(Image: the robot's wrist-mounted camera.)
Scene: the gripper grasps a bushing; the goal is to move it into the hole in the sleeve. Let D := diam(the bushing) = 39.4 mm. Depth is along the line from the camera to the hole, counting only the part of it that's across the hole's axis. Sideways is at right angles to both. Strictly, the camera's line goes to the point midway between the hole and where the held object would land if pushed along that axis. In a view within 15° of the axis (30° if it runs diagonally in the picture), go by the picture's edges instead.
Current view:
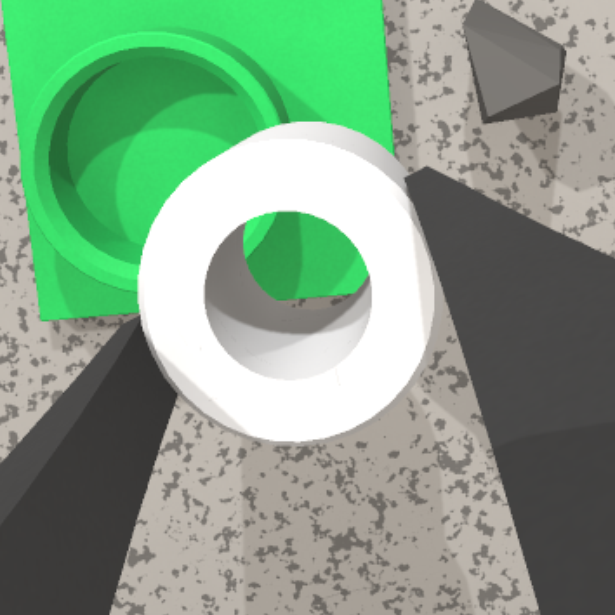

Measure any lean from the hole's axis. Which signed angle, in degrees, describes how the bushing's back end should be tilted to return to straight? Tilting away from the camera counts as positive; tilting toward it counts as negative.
+3°

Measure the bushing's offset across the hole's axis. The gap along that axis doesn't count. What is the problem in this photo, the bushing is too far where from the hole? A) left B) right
B

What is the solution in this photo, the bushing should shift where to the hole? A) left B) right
A

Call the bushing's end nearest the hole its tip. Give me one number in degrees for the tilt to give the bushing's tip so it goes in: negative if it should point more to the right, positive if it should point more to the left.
+6°
